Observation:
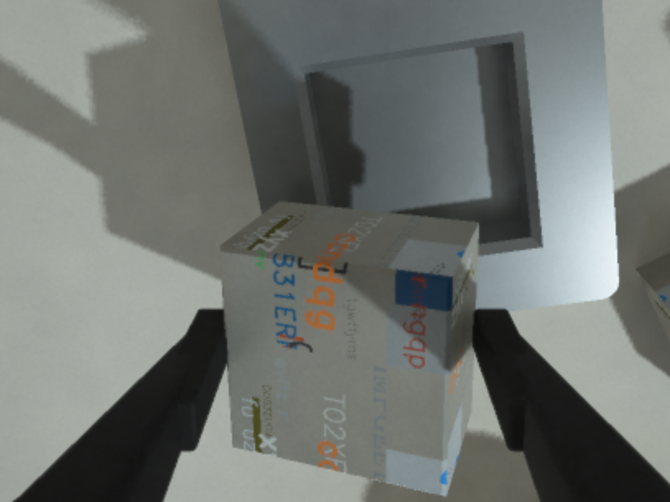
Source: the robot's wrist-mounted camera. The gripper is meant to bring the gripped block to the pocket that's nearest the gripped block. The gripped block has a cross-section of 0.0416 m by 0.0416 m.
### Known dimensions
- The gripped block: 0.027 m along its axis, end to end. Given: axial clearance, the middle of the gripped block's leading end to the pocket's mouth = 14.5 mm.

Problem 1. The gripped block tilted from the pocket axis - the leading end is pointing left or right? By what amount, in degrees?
Right, 18°
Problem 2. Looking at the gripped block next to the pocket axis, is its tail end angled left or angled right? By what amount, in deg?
Left, 18°
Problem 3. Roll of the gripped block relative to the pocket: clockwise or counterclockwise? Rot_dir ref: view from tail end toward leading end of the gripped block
Clockwise
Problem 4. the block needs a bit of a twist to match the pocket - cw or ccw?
ccw
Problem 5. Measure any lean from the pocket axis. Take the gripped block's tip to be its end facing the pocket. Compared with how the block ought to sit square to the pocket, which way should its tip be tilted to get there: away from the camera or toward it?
Toward it
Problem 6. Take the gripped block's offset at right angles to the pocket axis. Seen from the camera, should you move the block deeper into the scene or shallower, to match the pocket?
Shallower
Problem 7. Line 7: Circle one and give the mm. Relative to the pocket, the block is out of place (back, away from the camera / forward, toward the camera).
Back, away from the camera, 26 mm
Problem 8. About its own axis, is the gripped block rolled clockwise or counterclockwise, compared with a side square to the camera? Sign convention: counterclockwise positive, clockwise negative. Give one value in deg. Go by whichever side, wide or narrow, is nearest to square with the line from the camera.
30
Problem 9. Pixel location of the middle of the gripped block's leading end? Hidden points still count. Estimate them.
(376, 304)
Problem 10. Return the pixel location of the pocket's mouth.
(421, 160)
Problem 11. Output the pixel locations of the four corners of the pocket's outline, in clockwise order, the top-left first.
(303, 75), (514, 42), (533, 240), (337, 267)
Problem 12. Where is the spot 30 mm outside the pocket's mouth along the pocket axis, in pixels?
(434, 207)
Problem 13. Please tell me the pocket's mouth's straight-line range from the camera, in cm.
15.4 cm
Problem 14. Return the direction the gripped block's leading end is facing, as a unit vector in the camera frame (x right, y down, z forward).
[0.32, -0.26, 0.91]
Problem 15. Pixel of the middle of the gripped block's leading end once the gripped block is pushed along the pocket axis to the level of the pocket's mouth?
(375, 274)
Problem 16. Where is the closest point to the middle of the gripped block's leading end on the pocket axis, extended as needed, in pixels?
(427, 180)
